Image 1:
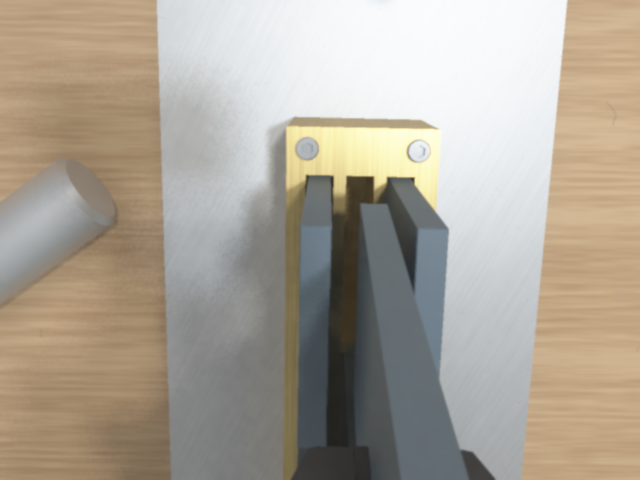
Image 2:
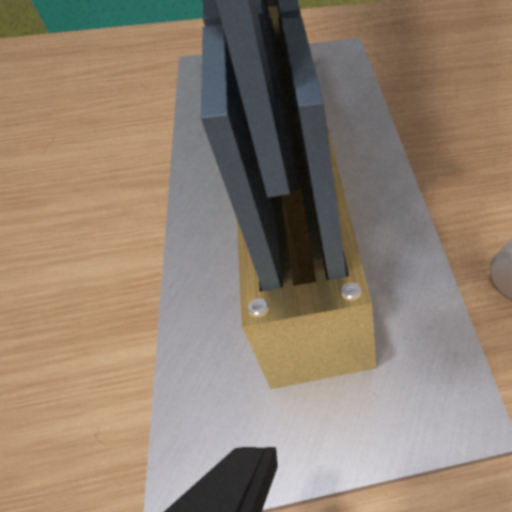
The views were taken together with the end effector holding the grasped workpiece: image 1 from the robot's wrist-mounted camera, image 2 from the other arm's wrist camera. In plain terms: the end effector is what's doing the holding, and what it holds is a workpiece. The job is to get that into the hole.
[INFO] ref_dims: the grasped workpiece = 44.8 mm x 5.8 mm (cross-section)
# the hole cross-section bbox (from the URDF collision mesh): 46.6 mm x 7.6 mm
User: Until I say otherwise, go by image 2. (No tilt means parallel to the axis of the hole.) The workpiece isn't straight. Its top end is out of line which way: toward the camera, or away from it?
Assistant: away

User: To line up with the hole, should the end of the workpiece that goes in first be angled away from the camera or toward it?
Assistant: away

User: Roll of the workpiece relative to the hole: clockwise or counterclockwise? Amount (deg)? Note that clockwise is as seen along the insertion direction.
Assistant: 0 degrees

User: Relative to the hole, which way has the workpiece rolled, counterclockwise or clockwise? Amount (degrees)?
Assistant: 0 degrees

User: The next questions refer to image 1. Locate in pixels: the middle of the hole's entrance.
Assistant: (357, 261)

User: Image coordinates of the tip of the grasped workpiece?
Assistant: (369, 300)

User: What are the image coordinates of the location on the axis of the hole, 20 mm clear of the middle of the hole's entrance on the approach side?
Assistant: (360, 282)

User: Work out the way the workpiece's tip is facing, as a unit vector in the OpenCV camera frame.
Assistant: [0.02, -0.29, 0.96]

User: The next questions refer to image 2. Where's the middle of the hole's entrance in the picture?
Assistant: (297, 233)

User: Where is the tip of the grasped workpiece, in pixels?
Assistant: (273, 150)

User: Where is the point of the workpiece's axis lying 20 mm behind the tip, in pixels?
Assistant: (257, 81)

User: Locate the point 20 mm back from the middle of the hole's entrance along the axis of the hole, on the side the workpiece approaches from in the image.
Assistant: (286, 188)

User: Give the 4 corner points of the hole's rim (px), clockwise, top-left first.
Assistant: (280, 192), (301, 189), (316, 282), (293, 286)

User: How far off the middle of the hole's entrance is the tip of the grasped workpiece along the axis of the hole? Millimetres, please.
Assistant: 34.3 mm

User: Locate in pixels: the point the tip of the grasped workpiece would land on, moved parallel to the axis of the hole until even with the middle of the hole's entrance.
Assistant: (293, 234)

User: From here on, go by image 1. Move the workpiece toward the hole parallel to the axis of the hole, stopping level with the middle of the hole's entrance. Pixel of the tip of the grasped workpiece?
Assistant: (362, 261)
